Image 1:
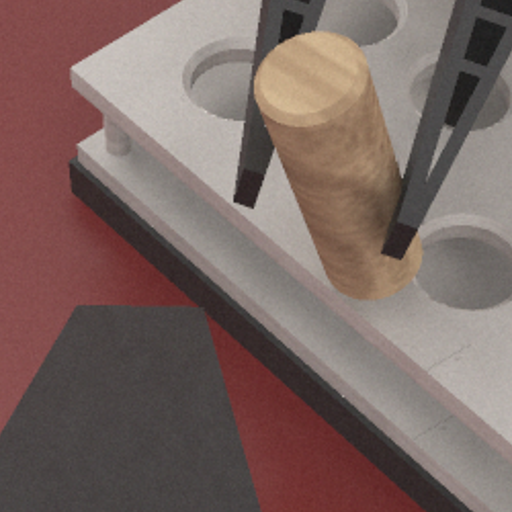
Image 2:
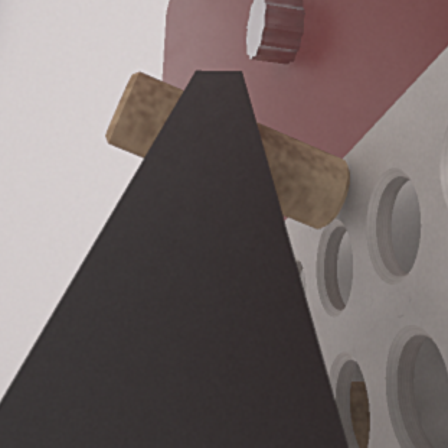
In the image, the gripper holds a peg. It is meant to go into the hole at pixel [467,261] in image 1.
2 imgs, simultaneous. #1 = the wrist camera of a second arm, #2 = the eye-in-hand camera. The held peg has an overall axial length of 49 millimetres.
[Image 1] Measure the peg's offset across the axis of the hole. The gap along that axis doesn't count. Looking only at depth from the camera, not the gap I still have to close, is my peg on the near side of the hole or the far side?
It's on the near side.
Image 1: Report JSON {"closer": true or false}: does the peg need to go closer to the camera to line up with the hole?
{"closer": false}
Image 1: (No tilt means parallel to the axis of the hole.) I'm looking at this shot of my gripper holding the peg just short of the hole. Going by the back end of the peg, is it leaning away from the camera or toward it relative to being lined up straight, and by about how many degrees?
Toward the camera, 10.0°
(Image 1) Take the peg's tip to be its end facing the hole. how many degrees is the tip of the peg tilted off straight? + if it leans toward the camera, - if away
-10.0°
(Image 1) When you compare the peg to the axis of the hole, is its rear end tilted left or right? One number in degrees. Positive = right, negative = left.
-13.9
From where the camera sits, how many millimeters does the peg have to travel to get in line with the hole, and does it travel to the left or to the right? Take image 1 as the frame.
14.6 mm, to the right
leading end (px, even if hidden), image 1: (374, 261)
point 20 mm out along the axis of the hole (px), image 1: (485, 177)
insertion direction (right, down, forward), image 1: [-0.01, 0.57, 0.82]
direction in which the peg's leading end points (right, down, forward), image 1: [0.26, 0.45, 0.85]
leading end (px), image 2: (334, 195)
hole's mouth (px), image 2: (333, 267)
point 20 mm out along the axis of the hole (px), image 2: (243, 262)
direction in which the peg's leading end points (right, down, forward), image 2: [0.90, 0.39, 0.16]
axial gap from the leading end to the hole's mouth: 2.1 mm
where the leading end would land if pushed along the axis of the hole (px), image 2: (343, 196)
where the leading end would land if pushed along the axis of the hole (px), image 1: (373, 269)
